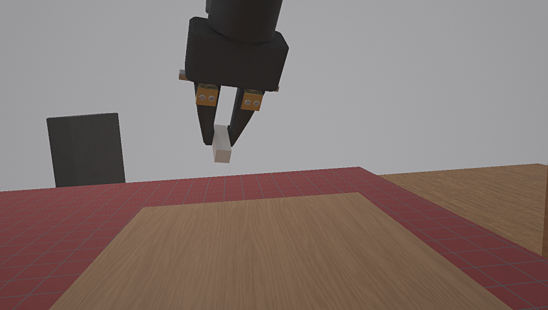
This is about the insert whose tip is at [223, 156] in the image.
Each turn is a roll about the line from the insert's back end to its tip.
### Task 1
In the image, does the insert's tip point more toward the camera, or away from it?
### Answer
toward
